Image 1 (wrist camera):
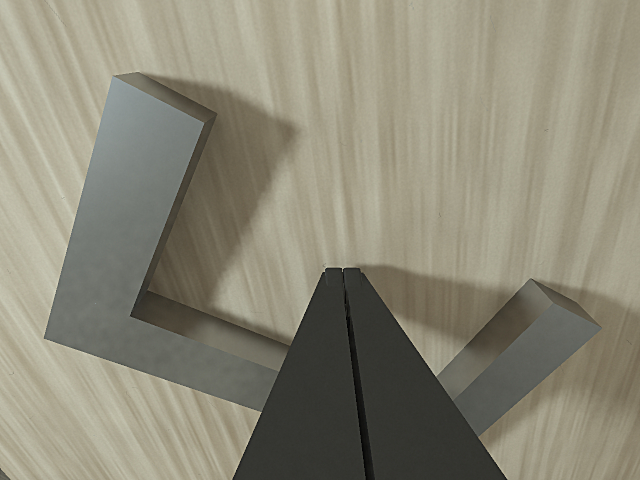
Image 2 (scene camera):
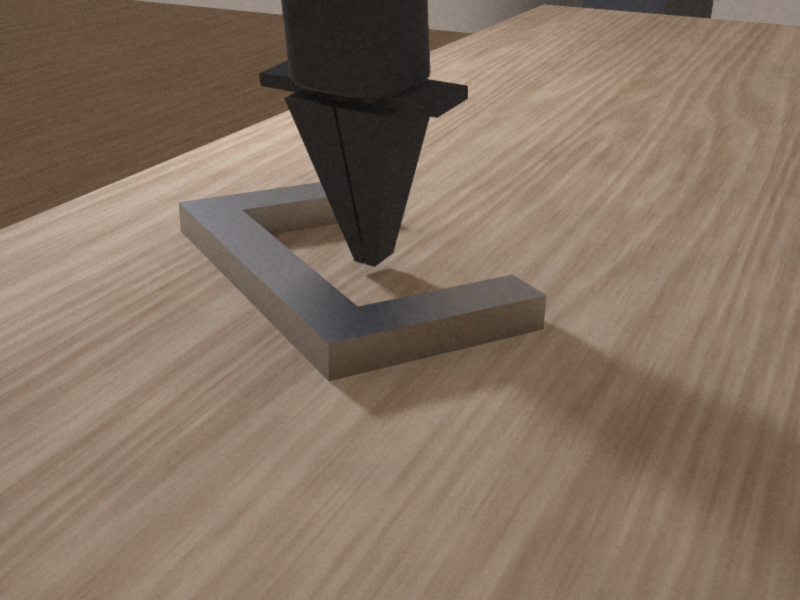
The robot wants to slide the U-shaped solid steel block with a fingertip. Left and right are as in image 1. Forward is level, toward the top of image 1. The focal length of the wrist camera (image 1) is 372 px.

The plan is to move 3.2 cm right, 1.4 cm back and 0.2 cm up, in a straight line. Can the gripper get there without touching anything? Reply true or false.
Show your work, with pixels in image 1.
Path of the gripper's tip: (341, 283) to (428, 317)
Height above the table: 0.5 cm to 0.7 cm
Nothing is in the way.
Answer: true
